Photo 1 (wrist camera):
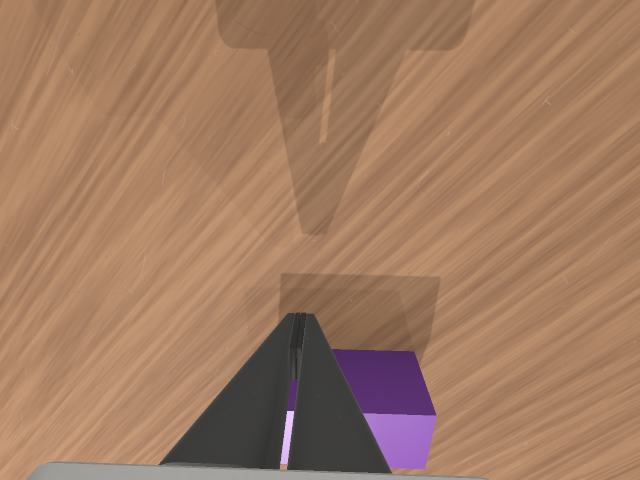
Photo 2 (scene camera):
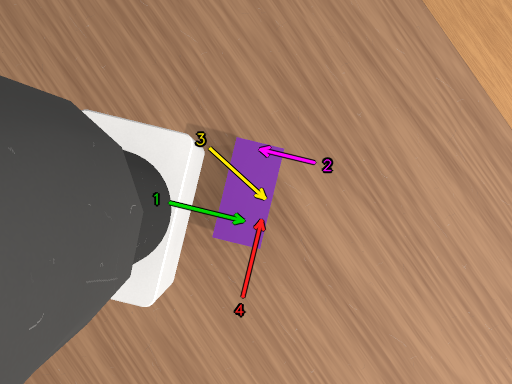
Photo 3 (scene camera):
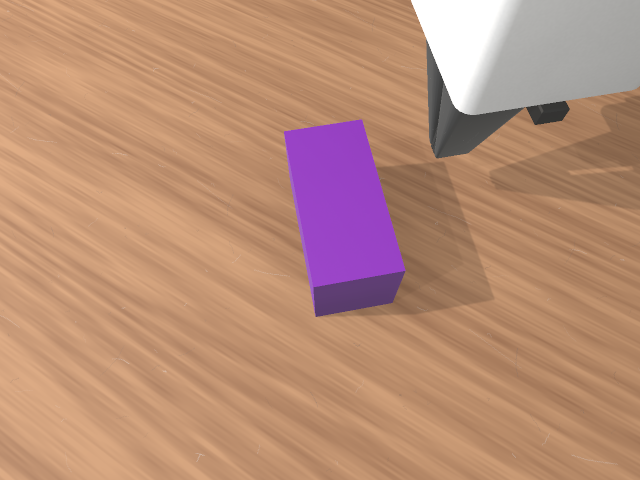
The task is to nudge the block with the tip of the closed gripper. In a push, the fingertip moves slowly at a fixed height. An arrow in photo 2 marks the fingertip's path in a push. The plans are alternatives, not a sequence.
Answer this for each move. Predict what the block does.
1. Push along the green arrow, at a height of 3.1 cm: It slides, and turns counterclockwise by about 30° (seen from above).
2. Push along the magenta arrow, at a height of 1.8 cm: It slides, and turns counterclockwise by about 30° (seen from above).
